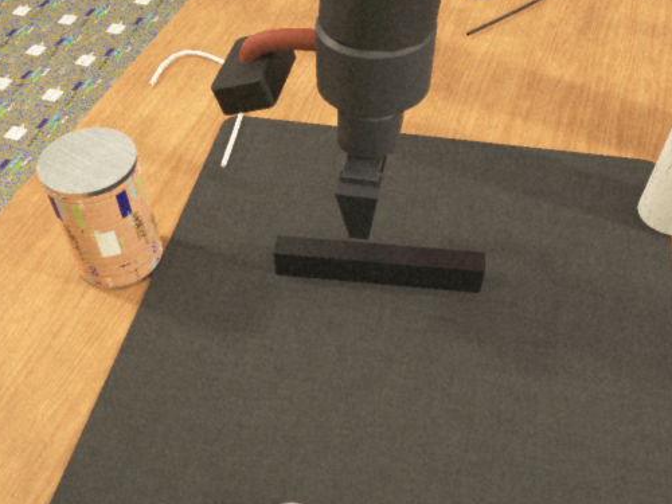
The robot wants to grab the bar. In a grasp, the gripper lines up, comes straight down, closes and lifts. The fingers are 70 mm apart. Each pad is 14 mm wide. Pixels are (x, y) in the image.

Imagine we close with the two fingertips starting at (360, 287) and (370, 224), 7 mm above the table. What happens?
It's held firmly, and lifts cleanly.
